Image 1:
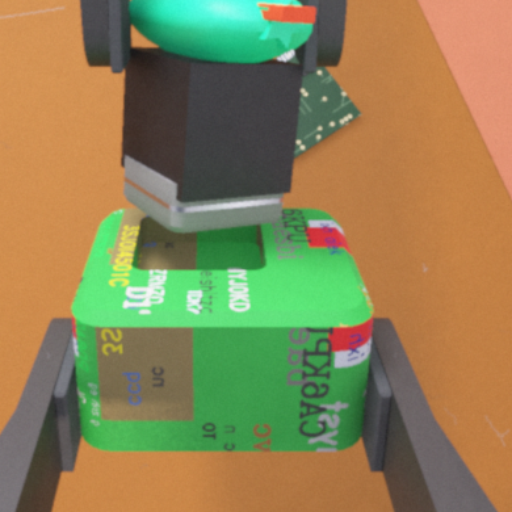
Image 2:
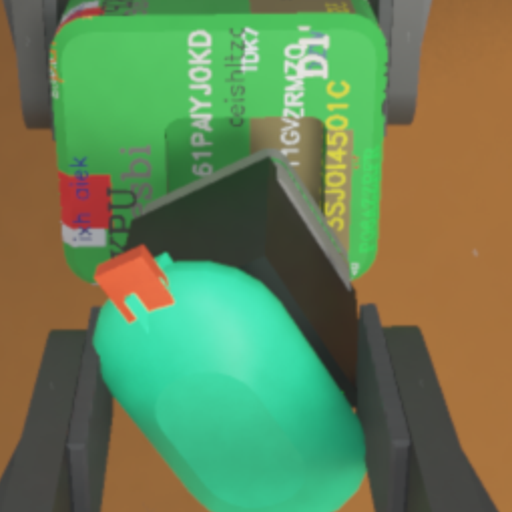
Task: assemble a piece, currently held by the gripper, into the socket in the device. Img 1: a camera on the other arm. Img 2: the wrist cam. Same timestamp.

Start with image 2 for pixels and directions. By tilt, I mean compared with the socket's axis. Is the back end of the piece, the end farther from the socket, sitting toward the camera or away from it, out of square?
Away from it

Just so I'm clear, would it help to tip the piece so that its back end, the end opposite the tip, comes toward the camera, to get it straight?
Yes

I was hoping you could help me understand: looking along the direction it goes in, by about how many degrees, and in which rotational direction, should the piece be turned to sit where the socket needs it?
29.7° clockwise

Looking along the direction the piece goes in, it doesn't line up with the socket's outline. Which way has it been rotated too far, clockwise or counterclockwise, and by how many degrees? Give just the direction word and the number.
counterclockwise 29.7

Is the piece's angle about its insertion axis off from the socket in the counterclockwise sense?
Yes.

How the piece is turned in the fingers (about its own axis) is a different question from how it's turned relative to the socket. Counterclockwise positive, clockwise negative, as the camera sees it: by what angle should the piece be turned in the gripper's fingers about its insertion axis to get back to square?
-29.9°

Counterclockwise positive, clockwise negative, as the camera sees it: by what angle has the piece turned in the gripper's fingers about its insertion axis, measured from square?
29.9°

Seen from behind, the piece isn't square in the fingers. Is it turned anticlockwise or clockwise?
anticlockwise

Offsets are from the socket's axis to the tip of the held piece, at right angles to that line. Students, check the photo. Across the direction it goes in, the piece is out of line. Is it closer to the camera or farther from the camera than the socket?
Farther

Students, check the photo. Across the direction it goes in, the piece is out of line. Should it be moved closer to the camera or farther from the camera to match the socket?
Closer

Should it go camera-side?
Yes.

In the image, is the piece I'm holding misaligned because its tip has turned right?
Yes

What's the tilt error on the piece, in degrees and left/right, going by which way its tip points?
4.4° right
